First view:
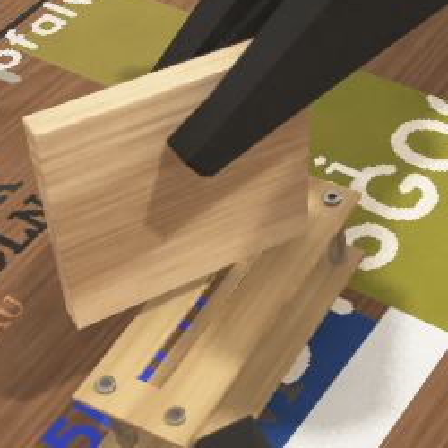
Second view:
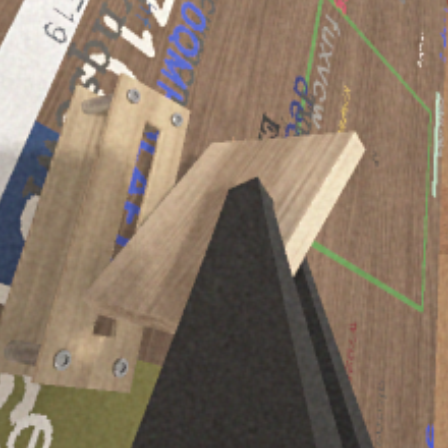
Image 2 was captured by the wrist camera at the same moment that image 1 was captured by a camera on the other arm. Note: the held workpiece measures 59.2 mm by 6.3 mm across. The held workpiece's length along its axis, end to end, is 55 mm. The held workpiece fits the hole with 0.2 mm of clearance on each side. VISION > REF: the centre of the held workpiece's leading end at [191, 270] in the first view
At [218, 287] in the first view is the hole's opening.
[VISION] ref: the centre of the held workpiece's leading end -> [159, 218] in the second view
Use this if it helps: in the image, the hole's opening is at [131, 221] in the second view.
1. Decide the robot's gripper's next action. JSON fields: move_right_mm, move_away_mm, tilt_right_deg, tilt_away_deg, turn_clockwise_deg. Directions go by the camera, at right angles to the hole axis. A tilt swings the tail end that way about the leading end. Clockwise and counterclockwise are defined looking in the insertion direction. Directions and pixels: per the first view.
{"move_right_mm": 5.1, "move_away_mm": -2.0, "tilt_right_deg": -6, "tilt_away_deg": -1, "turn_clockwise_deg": -29}

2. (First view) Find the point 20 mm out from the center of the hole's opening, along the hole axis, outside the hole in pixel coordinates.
[205, 229]

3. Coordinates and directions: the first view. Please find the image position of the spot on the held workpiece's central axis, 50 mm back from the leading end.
[174, 97]

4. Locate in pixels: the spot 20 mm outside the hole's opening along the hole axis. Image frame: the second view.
[180, 219]

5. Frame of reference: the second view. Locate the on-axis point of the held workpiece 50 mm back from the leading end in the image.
[293, 225]

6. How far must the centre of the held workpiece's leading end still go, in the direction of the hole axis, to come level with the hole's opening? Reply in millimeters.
5.9 mm

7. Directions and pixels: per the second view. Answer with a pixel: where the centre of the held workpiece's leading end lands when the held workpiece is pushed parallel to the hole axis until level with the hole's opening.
[146, 219]

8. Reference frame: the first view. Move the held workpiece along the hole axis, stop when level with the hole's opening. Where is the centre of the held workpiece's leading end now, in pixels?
[196, 286]

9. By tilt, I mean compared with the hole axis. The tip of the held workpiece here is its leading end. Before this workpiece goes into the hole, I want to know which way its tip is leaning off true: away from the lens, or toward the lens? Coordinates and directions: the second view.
Away from the lens

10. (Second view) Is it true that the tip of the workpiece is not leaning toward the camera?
Yes
